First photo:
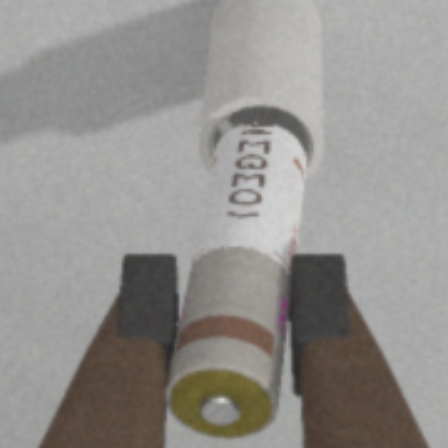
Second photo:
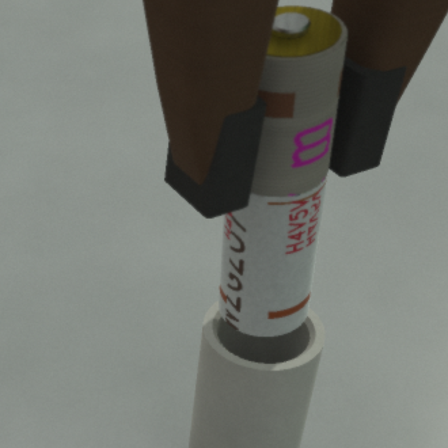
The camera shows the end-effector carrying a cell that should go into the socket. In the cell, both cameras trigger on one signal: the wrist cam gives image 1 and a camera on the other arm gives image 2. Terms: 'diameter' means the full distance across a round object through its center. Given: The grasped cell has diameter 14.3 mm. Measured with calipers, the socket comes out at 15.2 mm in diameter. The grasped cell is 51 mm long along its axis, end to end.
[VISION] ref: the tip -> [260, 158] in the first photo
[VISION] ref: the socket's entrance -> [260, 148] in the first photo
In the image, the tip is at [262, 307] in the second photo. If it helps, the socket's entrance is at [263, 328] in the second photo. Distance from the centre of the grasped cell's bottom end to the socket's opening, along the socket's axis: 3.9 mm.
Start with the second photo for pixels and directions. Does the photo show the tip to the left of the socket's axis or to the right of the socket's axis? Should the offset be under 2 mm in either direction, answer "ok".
ok

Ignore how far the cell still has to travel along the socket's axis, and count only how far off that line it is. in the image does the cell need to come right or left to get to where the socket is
right

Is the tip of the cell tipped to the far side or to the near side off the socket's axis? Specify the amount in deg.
Far side, 3°

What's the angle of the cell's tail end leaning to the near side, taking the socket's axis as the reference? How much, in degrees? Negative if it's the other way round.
3

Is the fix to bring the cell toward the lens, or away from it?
Toward the lens, 1 mm.

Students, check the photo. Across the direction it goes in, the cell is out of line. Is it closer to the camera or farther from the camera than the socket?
Farther
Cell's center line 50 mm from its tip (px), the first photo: [220, 404]
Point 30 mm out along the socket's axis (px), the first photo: [255, 278]
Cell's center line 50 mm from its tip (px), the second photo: [289, 30]
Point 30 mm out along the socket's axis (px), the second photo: [289, 178]
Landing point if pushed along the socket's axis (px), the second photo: [259, 325]
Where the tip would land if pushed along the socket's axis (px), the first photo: [260, 143]
